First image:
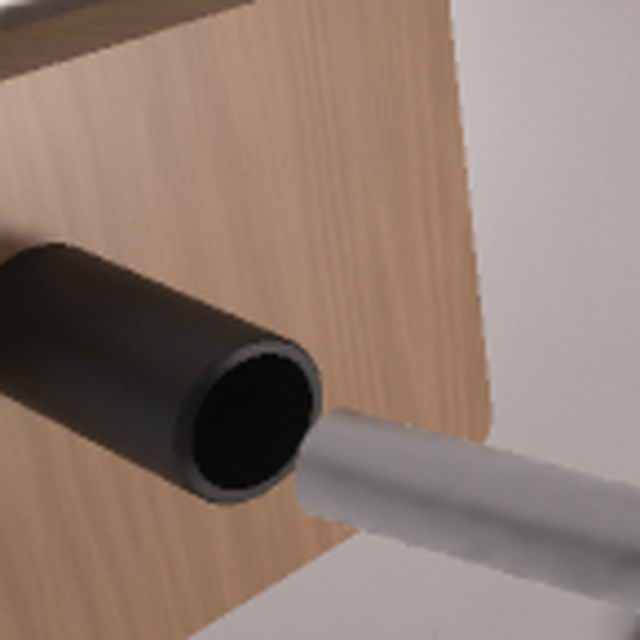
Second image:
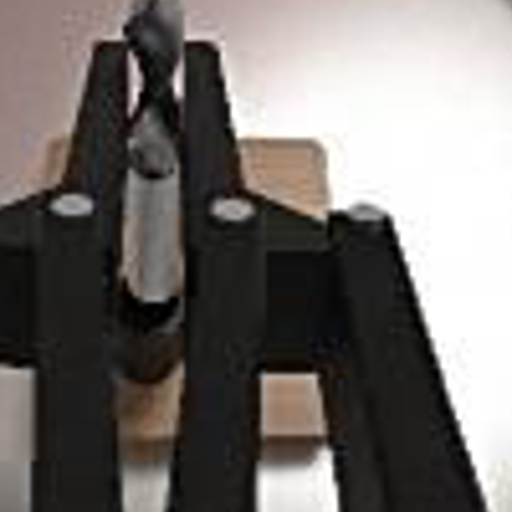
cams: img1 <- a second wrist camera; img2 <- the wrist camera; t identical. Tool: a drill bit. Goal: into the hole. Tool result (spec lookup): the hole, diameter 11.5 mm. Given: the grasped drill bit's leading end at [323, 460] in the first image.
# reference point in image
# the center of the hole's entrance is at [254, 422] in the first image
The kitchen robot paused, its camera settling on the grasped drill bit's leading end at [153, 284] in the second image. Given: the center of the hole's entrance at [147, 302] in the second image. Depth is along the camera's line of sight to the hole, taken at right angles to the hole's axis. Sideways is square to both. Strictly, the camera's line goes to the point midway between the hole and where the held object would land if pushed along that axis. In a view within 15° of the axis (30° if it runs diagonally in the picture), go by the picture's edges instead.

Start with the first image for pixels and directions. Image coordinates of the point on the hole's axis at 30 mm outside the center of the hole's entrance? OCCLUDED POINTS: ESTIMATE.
[530, 554]
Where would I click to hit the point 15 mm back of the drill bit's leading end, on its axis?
[485, 505]
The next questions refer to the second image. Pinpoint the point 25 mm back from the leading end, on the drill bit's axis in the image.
[153, 201]
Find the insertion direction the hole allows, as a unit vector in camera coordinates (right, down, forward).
[0.02, 0.53, 0.85]
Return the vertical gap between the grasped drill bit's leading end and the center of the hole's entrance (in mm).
7
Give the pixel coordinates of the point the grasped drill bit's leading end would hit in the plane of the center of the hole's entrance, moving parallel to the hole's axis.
[153, 299]
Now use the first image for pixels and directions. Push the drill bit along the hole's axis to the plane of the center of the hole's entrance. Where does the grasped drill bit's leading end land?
[261, 430]
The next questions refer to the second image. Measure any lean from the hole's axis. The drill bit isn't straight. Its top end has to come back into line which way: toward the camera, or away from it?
toward
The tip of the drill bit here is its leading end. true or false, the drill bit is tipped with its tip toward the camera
true
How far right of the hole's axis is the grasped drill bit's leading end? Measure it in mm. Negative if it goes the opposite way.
1
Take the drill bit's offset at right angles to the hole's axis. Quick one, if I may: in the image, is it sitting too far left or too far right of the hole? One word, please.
right
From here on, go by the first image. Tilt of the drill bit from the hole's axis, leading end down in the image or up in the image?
down
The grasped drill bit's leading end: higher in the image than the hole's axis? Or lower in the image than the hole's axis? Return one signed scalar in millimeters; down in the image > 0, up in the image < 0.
0
